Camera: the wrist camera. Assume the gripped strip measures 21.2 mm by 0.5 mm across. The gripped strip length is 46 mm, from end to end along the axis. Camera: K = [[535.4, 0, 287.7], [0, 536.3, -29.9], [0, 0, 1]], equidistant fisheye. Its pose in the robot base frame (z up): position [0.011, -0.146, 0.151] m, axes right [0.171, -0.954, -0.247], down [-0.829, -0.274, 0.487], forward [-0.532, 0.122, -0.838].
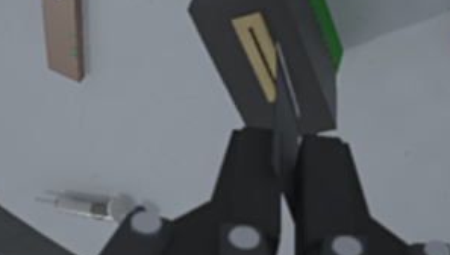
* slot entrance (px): (264, 61)
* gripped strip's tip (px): (288, 77)
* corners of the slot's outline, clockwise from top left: (247, 28), (251, 27), (279, 90), (276, 91)
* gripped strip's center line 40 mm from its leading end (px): (287, 184)
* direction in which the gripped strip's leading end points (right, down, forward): [0.00, -0.34, 0.94]
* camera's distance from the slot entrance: 14.5 cm
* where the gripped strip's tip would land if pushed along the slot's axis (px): (289, 60)
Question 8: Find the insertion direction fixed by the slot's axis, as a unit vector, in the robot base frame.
[-0.10, 0.17, -0.98]
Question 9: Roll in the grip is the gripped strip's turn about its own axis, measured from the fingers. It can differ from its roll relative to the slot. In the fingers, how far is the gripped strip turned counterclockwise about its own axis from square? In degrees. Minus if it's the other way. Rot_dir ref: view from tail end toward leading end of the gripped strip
23
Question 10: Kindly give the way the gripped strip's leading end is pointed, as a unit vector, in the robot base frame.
[-0.22, 0.21, -0.95]
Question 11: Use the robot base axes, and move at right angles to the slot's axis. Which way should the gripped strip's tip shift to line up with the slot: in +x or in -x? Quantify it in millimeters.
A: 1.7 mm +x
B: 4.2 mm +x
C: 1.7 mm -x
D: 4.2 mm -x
C
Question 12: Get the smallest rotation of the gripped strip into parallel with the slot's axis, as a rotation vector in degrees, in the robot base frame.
[-2, -7, -1]
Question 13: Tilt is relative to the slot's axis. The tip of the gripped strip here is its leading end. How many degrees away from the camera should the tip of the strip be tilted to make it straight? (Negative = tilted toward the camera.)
-7°
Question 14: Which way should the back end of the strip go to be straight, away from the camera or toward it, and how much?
Away from the camera, 7 degrees.
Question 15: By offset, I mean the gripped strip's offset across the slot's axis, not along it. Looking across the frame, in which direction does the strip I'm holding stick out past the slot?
To the right.
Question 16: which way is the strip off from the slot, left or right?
right
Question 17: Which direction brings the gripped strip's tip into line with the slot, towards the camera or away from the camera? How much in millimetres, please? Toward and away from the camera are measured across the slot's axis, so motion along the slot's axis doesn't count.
away, 1.4 mm
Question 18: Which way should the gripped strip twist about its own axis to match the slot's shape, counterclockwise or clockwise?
counterclockwise
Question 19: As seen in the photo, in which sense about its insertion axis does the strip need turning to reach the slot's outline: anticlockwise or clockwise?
anticlockwise
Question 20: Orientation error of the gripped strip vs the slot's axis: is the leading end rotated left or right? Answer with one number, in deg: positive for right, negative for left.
-3
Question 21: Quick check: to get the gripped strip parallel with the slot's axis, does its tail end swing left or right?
left
